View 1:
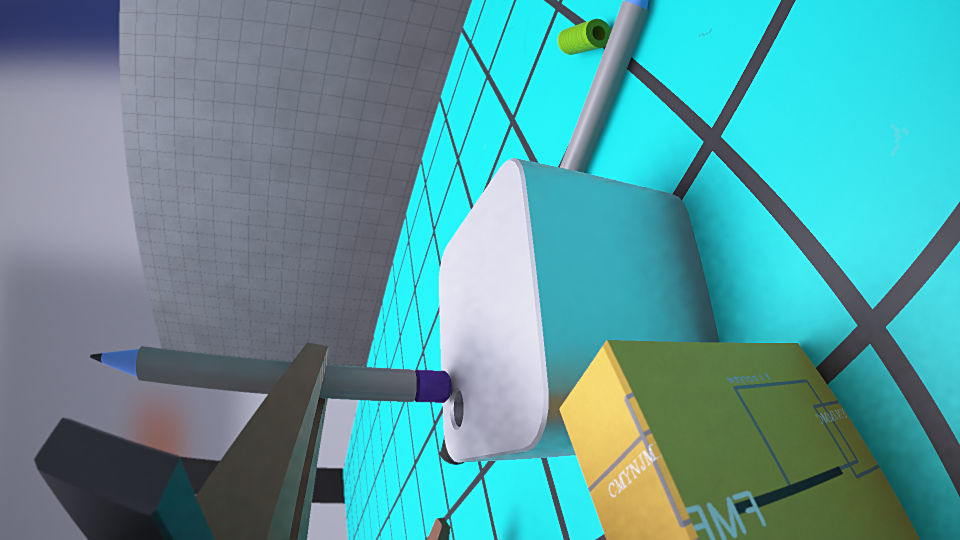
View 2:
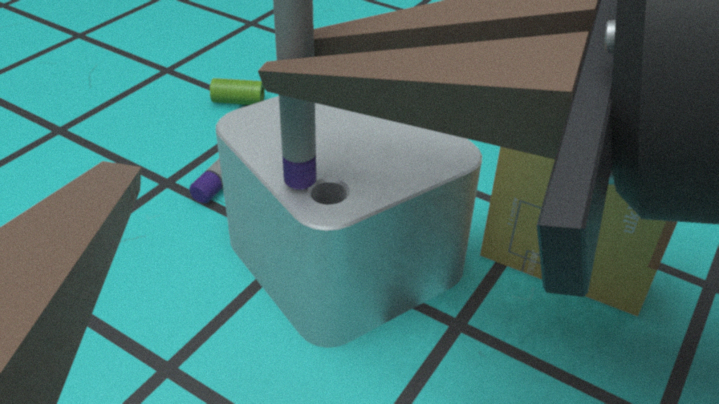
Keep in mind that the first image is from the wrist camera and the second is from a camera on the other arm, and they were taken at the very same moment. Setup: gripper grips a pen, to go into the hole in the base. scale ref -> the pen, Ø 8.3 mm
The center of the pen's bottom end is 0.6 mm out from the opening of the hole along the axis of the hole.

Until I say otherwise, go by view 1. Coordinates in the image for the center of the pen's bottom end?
[447, 386]
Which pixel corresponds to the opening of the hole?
[456, 408]
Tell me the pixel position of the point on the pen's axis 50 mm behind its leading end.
[247, 375]
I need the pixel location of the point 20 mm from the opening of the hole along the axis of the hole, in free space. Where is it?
[375, 406]
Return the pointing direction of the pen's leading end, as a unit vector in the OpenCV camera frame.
[0.93, 0.10, 0.35]
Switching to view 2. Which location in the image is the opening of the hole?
[328, 191]
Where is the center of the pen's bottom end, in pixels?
[300, 181]
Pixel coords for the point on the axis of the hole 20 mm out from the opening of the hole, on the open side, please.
[328, 123]
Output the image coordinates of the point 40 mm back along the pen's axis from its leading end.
[294, 36]
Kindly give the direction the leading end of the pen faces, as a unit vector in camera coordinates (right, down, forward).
[-0.02, 0.77, 0.64]
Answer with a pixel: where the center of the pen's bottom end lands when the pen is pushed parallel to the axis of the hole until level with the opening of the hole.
[300, 183]
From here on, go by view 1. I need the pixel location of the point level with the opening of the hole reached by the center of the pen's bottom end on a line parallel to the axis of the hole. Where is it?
[449, 386]
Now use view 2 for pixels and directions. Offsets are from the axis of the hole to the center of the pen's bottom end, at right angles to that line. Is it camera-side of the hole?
No.
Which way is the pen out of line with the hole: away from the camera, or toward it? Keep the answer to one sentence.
It is out of line away from the camera.
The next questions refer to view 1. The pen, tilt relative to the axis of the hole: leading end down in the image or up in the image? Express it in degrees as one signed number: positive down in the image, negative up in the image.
0
